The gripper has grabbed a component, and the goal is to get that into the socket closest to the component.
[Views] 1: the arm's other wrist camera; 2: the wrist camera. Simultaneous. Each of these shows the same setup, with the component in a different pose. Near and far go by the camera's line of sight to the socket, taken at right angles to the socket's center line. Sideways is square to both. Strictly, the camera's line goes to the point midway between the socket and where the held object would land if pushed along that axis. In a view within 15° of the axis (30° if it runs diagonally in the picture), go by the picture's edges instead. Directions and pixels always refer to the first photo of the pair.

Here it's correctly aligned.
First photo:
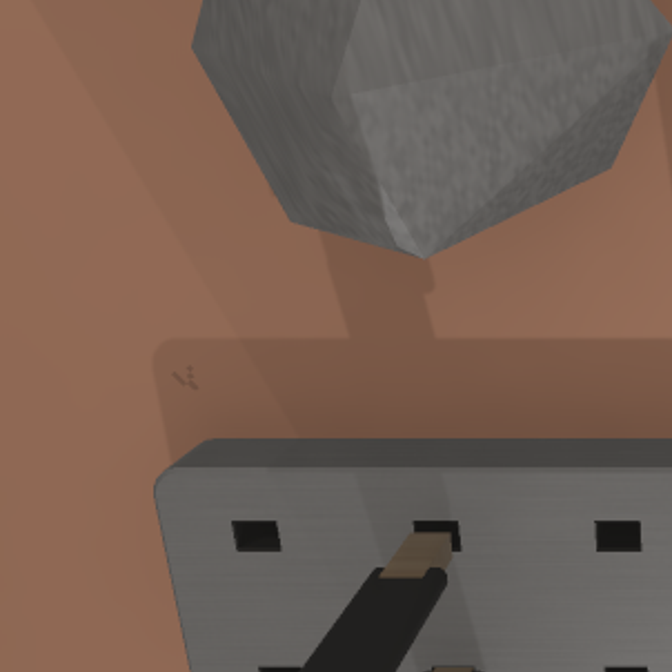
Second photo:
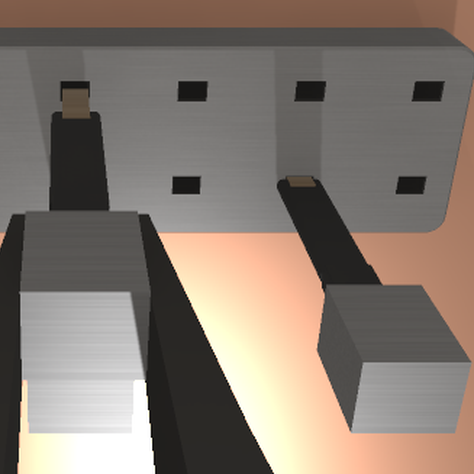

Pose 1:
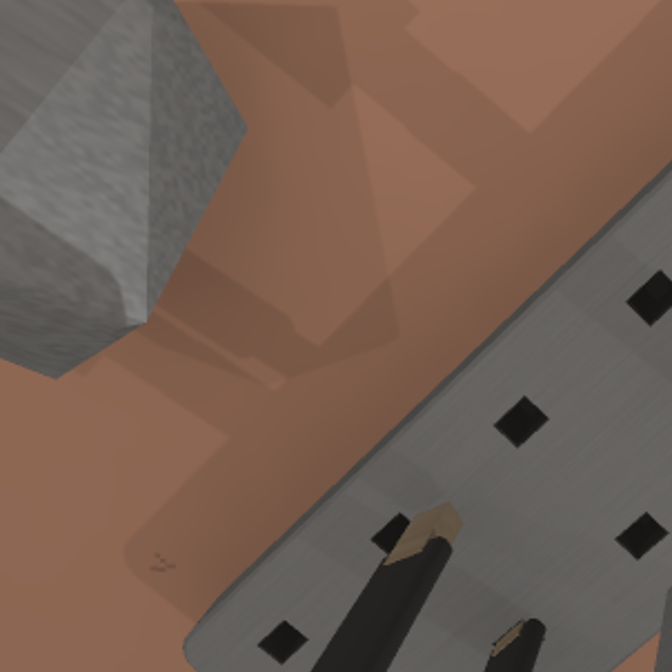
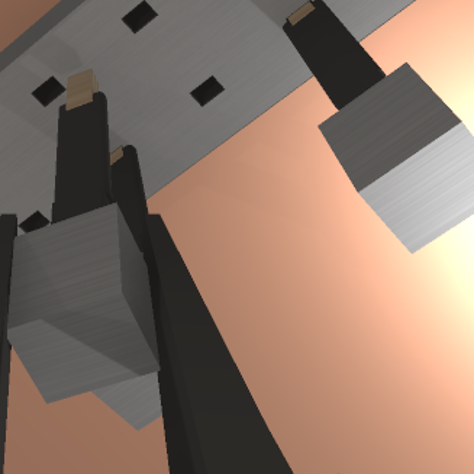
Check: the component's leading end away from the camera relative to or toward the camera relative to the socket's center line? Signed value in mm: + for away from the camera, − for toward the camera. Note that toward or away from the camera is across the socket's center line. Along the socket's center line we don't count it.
-7.0
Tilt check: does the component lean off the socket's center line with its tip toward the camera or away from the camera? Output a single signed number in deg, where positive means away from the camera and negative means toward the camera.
-2.6
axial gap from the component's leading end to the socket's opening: 2.9 mm
